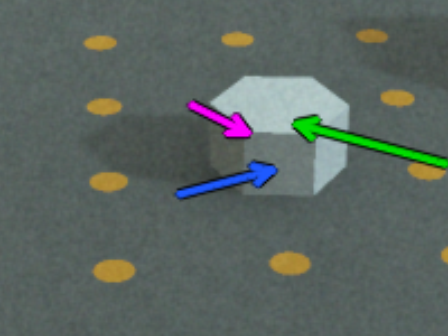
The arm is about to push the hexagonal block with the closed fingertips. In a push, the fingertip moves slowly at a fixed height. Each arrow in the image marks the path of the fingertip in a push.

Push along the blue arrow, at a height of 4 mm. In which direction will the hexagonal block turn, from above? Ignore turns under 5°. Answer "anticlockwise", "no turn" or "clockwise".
anticlockwise
